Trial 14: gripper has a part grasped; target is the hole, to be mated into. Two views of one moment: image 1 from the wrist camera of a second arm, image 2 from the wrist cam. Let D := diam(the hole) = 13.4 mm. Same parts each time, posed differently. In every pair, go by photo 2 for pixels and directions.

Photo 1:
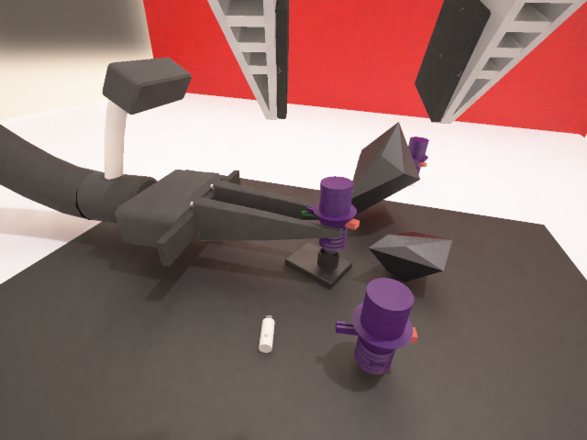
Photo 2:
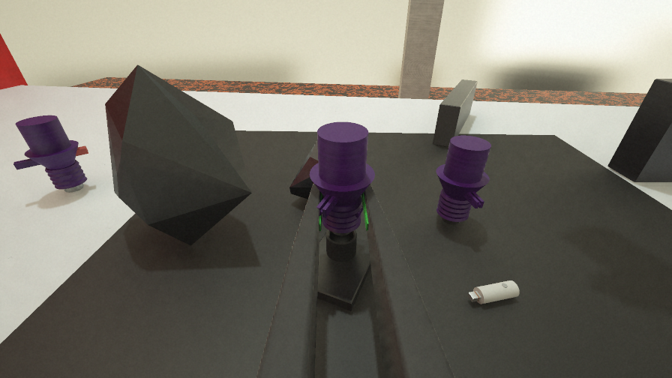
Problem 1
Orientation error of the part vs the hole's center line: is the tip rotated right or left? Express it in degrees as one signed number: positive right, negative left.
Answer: 0
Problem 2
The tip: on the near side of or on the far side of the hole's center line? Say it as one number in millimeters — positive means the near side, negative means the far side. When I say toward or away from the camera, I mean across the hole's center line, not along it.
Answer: -2
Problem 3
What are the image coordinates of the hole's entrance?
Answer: x=341, y=233
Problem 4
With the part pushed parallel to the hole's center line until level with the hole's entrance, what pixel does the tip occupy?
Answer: x=341, y=231
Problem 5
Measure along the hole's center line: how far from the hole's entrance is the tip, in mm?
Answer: 2 mm

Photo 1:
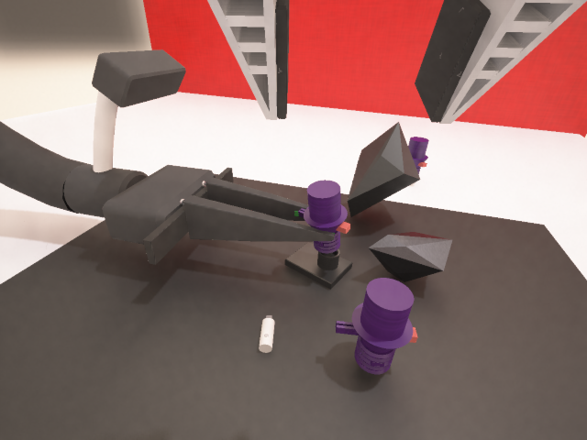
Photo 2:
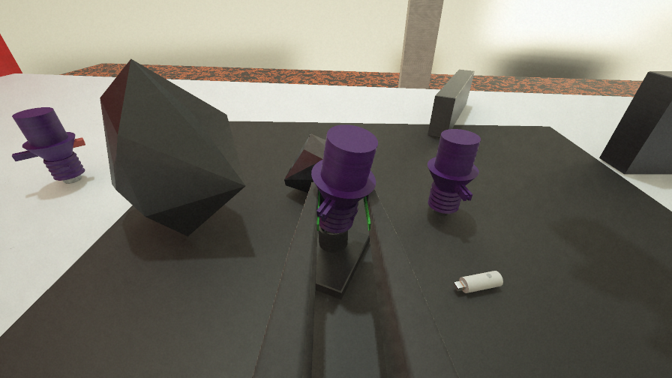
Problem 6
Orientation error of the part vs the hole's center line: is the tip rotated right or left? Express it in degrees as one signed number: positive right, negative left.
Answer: -9
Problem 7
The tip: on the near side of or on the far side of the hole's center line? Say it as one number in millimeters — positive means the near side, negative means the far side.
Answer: +2
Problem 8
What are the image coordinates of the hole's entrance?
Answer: x=333, y=225
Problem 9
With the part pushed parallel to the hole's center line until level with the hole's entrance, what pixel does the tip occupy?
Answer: x=332, y=227
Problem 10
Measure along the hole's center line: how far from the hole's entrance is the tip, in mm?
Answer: 2 mm

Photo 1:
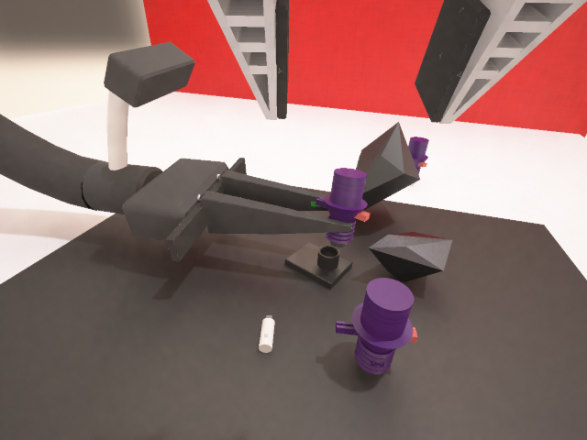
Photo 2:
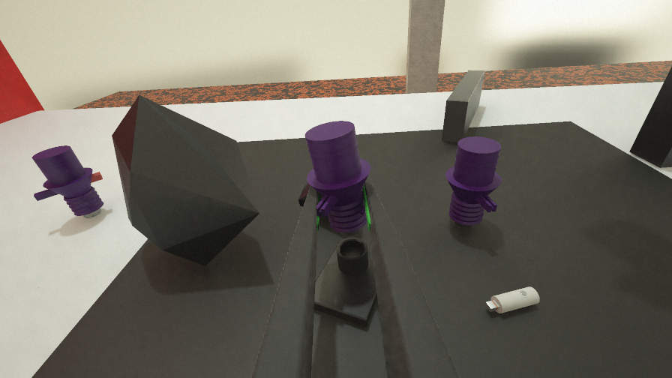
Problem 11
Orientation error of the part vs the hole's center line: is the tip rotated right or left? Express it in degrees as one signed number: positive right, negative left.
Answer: +6
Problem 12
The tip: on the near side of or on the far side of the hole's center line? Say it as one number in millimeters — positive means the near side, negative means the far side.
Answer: -6
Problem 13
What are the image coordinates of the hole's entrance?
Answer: x=351, y=247
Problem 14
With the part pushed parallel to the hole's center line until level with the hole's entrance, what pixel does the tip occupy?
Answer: x=351, y=240
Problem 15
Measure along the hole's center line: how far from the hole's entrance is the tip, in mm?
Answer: 9 mm
